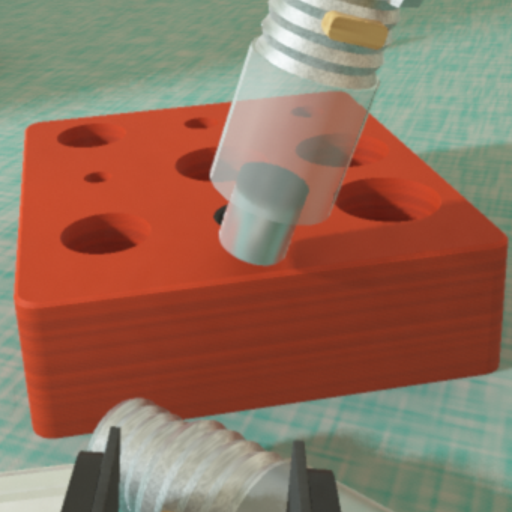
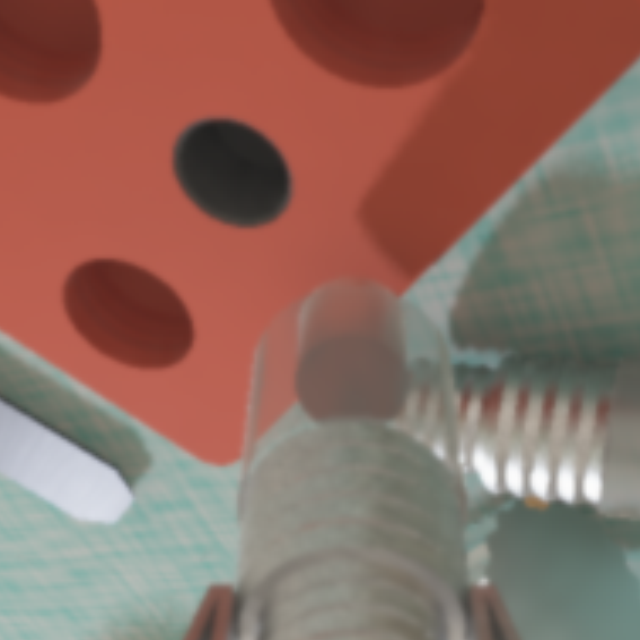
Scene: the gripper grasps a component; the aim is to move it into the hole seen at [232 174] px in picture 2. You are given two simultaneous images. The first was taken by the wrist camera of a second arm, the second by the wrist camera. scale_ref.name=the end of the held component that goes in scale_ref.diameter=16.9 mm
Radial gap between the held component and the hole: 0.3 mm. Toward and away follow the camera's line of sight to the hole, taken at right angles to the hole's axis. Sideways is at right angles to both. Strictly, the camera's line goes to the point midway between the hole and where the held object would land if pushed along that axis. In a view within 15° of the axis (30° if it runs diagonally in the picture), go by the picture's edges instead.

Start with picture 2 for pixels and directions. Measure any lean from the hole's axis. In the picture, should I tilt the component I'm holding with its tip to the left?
No

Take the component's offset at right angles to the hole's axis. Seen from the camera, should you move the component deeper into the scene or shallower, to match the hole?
Shallower

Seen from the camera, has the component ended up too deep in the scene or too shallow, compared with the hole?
Too deep

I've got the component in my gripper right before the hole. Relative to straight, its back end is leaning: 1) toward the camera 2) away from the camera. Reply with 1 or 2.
1

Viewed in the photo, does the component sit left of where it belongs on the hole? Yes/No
No
